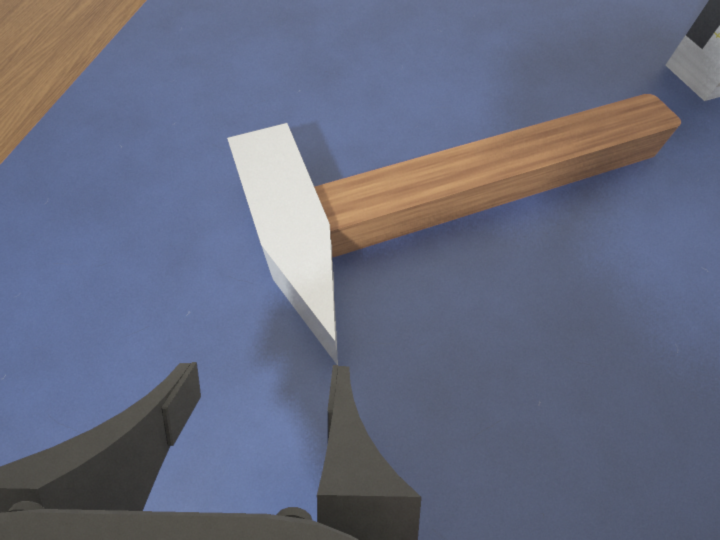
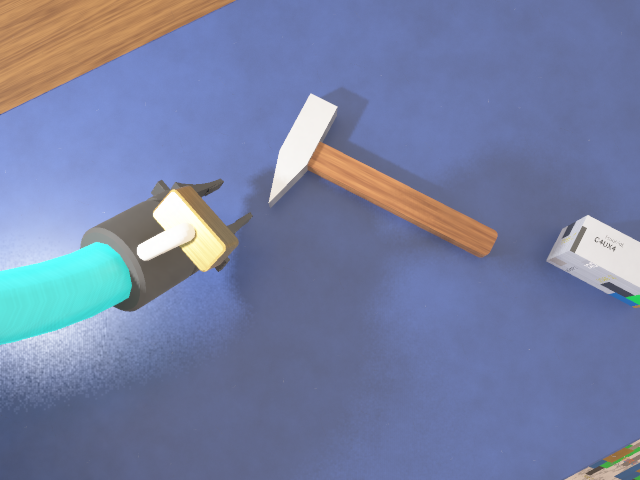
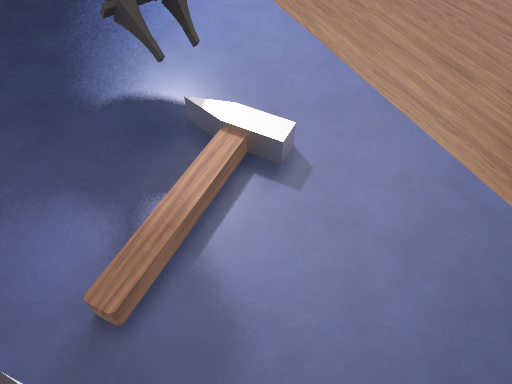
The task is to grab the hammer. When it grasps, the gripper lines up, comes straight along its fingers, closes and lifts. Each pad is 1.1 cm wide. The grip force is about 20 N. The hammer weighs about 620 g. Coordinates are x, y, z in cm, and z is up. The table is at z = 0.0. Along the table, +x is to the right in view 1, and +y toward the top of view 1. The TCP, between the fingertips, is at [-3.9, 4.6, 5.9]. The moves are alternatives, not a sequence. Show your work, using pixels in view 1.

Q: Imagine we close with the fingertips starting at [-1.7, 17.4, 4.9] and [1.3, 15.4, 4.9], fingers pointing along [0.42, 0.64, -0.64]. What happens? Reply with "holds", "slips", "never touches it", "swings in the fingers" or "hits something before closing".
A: Open fingertips: [353, 93] and [426, 126]
Their height above the table: 4.9 cm
Way in: clear.
Between the pads: nothing. They close 3.1 cm to the side of it.
Answer: never touches it

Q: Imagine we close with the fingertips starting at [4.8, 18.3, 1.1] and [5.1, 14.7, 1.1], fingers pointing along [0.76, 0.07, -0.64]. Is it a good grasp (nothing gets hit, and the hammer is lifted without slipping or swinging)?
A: Open fingertips: [479, 144] and [496, 198]
Their height above the table: 1.1 cm
Way in: a finger hits the hammer at [458, 187].
Answer: No
